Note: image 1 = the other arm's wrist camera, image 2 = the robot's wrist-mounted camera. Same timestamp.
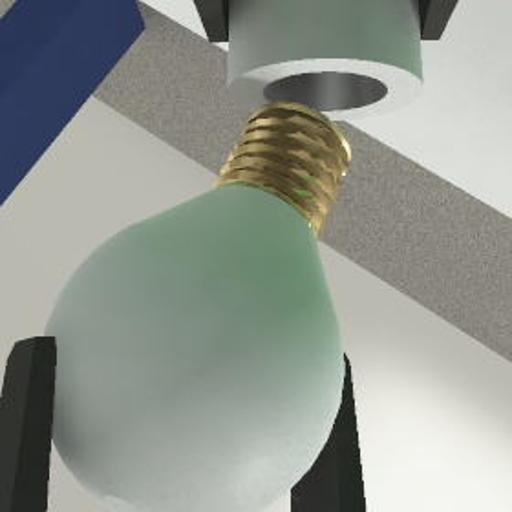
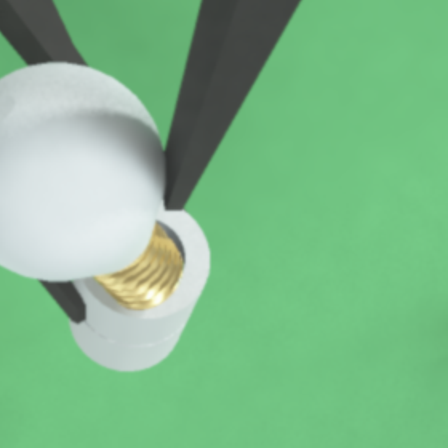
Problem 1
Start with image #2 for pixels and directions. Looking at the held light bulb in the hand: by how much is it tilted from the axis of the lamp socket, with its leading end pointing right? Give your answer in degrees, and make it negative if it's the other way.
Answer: 31

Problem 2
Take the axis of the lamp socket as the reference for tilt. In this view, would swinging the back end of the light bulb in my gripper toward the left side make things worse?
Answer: Yes

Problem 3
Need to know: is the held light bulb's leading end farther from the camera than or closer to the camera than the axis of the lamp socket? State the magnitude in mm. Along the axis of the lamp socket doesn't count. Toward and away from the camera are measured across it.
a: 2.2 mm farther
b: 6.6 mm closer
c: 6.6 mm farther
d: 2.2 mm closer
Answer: b

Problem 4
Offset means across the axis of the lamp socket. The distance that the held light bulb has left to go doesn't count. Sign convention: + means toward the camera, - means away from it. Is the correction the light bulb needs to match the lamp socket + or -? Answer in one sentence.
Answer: The correction is -.
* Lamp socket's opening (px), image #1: (325, 92)
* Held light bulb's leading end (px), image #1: (301, 137)
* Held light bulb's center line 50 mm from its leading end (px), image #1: (154, 444)
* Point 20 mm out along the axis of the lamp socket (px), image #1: (327, 227)
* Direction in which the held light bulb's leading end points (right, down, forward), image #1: [0.35, -0.65, 0.67]
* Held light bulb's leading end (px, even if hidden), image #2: (147, 275)
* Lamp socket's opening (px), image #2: (142, 255)
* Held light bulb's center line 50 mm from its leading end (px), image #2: (25, 136)
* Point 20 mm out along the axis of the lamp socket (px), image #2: (154, 213)
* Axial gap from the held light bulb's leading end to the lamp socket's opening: 5.2 mm
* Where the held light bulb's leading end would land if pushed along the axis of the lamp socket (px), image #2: (144, 285)
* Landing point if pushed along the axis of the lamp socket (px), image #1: (300, 105)
